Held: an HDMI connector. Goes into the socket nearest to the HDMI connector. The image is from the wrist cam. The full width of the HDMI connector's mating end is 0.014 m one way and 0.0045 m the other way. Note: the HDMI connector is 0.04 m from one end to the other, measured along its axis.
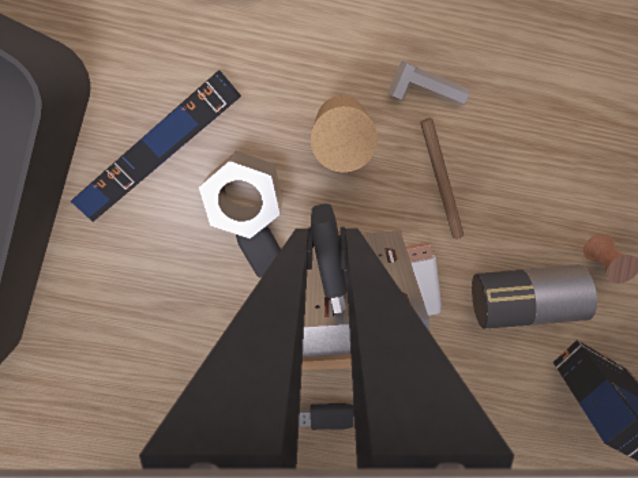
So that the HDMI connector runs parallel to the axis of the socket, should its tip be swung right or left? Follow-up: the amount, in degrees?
6 degrees left

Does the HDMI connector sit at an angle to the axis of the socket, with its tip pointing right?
yes

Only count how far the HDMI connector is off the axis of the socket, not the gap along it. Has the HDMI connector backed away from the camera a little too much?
No

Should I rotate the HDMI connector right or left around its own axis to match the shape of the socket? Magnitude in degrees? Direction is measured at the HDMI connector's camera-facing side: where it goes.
0 degrees

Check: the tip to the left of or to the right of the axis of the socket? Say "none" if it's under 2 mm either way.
right

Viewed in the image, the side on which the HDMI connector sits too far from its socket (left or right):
Right

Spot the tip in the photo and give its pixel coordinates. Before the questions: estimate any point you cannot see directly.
[339, 302]

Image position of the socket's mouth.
[330, 306]

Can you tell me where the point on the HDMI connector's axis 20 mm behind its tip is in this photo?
[330, 259]

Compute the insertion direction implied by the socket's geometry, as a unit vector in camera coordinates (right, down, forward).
[0.08, 0.90, 0.42]

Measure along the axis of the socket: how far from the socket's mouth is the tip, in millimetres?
3.9 mm

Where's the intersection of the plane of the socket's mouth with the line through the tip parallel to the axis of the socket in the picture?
[340, 310]

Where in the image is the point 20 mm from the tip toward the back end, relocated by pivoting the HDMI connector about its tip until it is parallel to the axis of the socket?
[336, 259]

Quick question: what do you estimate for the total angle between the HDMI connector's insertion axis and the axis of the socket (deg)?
6
